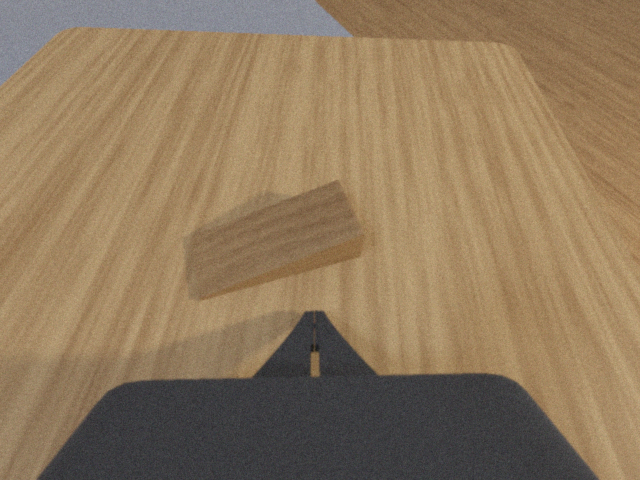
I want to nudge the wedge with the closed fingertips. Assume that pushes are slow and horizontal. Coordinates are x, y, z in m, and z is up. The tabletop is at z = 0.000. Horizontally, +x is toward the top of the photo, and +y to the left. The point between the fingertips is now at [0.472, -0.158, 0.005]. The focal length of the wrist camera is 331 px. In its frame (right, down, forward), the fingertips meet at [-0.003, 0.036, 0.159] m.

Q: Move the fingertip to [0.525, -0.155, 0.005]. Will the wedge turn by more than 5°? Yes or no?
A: Yes
